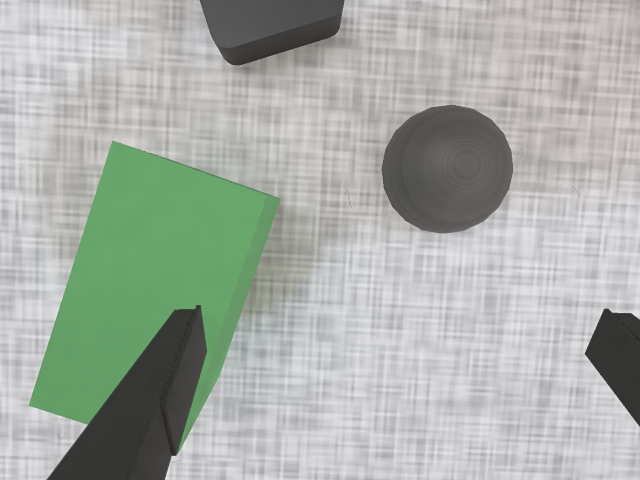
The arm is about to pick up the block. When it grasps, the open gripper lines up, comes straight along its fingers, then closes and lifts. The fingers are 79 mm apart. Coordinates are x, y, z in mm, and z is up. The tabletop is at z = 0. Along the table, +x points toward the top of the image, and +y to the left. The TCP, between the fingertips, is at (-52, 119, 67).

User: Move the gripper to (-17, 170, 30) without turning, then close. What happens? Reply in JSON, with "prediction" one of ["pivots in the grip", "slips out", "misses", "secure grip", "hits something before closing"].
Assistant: {"prediction": "secure grip"}
